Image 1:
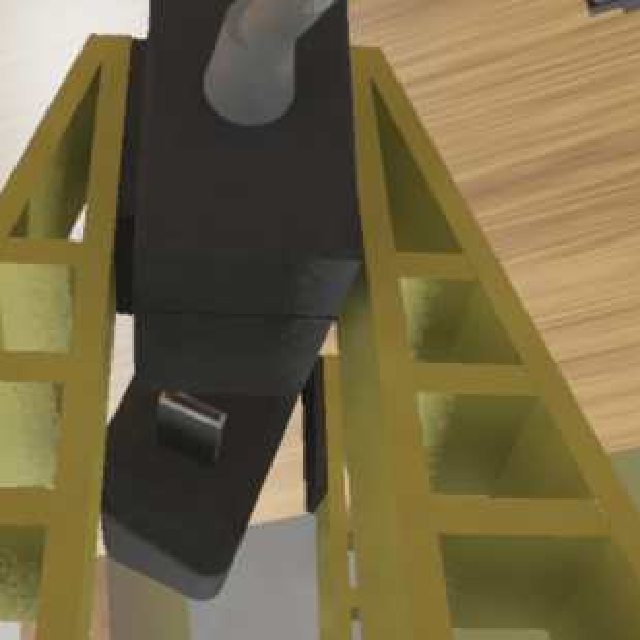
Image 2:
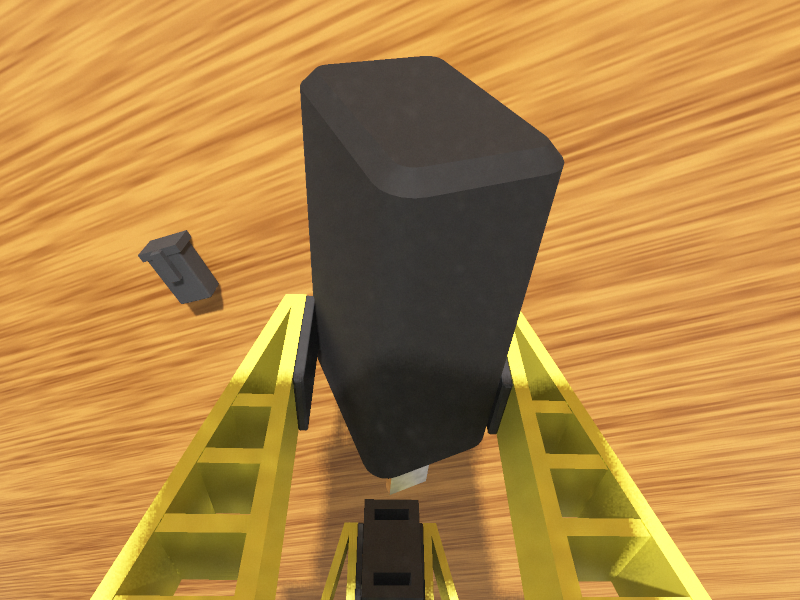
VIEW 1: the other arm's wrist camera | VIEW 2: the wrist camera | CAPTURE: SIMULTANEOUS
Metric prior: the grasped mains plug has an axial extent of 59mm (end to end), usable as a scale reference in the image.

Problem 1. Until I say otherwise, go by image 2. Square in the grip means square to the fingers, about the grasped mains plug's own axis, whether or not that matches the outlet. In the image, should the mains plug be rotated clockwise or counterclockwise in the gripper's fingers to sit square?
clockwise
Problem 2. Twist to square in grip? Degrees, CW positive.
+23°
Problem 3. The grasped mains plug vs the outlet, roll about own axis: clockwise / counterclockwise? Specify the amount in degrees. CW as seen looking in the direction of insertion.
Counterclockwise, 23°
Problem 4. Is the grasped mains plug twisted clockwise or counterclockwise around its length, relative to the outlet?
Counterclockwise
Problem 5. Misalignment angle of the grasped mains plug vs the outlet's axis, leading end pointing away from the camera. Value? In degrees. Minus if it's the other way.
2
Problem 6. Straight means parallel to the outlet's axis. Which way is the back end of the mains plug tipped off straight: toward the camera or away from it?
The back end is tipped toward the camera.
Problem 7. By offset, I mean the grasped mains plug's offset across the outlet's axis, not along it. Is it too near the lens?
No
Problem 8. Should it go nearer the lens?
Yes
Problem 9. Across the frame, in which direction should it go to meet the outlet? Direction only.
right
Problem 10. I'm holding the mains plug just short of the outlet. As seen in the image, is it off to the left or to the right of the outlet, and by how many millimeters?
To the left, 2.1 mm
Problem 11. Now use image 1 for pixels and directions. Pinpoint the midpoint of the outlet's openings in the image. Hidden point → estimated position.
x=219, y=260
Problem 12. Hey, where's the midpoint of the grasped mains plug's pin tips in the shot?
x=220, y=345
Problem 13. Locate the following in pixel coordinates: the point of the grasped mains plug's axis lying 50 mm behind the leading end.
x=196, y=474
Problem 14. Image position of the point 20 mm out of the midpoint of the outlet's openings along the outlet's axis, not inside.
x=205, y=345
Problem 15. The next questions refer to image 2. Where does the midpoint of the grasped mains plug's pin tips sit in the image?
x=390, y=452
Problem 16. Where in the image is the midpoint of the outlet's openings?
x=392, y=545
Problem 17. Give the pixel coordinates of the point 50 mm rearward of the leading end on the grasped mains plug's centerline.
x=414, y=189
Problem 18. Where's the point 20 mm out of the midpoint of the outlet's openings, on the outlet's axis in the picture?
x=398, y=491
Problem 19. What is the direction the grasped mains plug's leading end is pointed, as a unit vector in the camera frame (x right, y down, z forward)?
[-0.06, 0.74, 0.67]
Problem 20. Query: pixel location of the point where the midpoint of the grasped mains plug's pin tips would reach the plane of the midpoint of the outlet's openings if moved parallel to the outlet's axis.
x=383, y=532
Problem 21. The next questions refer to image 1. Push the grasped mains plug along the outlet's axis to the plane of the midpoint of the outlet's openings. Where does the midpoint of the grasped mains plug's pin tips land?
x=244, y=229
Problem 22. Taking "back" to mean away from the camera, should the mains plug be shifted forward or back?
forward
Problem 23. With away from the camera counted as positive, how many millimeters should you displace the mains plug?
-2.8 mm
